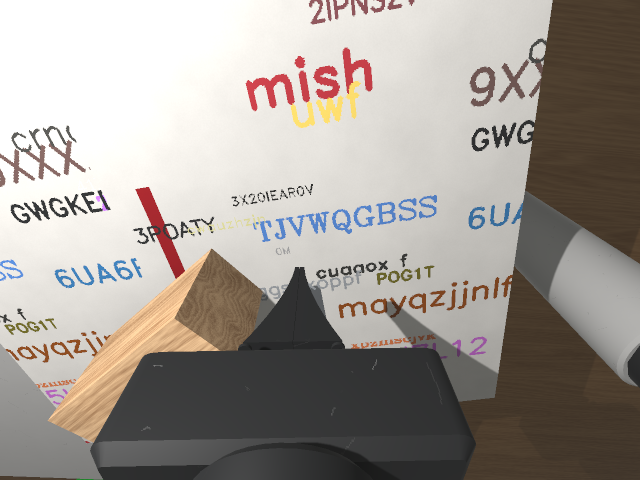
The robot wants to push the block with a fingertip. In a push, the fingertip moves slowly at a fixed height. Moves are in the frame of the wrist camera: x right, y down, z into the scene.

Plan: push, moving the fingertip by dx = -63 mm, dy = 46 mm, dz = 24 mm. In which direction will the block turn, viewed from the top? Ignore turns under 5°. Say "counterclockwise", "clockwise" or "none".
none

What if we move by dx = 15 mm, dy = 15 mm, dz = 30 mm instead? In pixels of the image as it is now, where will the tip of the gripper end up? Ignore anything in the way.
(325, 292)

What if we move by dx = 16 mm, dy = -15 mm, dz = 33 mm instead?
(327, 245)
